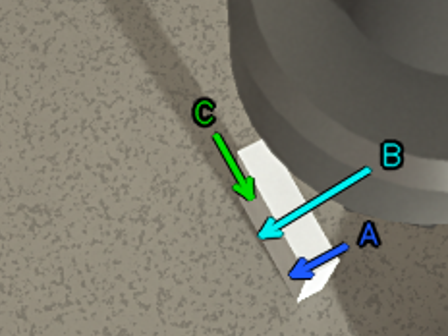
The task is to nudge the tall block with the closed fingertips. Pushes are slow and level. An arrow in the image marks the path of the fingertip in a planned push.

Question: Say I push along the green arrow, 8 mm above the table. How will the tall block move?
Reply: It slides along with almost no turn.
